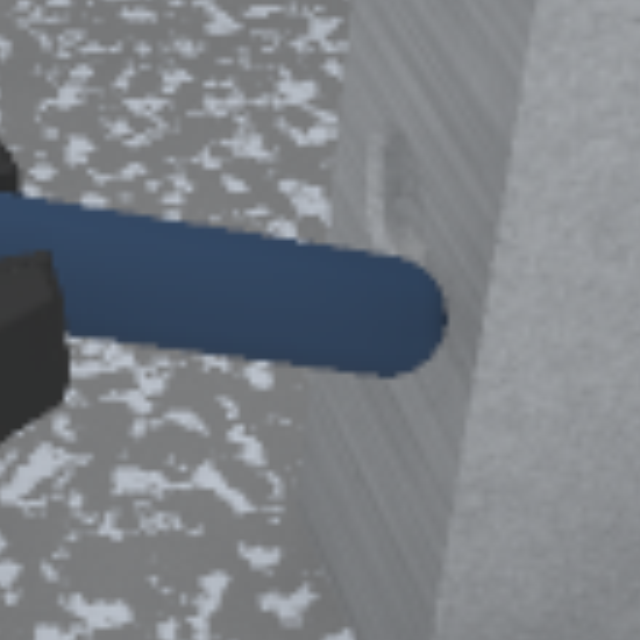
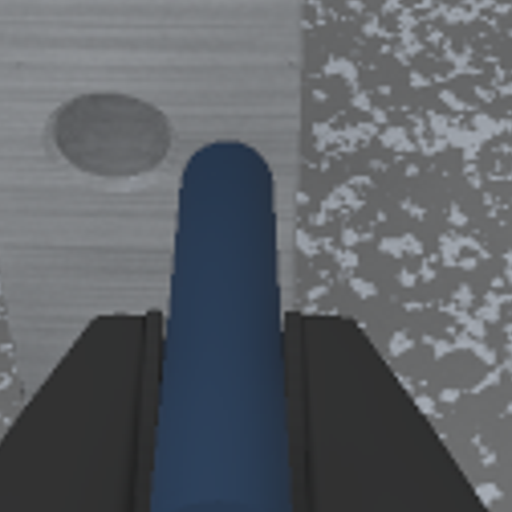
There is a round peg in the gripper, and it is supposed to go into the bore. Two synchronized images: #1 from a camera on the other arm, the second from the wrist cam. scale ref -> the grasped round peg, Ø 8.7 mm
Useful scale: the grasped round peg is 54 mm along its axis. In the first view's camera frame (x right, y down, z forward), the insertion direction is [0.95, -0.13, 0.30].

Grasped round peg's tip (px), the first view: x=436, y=323
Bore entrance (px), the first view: x=395, y=207
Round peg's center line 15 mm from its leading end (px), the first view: x=252, y=296
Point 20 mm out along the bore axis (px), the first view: x=135, y=238
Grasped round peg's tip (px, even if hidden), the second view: x=227, y=166
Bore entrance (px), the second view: x=111, y=144
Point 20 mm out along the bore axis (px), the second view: x=92, y=305
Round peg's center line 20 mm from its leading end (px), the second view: x=225, y=272
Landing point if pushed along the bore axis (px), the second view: x=227, y=163
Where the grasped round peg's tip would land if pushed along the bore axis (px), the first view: x=442, y=323
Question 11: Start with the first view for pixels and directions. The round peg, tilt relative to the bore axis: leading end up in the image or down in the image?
Down
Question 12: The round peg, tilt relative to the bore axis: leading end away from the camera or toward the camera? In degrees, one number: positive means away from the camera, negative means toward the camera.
12
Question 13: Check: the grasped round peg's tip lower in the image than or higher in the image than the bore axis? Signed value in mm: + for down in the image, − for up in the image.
8.9
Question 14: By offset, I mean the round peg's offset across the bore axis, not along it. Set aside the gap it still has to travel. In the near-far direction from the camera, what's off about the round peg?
It's too near the camera.
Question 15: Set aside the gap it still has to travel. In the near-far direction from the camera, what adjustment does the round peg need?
Move it farther from the camera.
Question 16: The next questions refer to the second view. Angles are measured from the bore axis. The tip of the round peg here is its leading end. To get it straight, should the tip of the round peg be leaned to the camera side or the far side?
Lean it 19° to the camera side.
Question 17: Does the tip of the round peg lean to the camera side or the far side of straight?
It leans to the far side, by 19°.
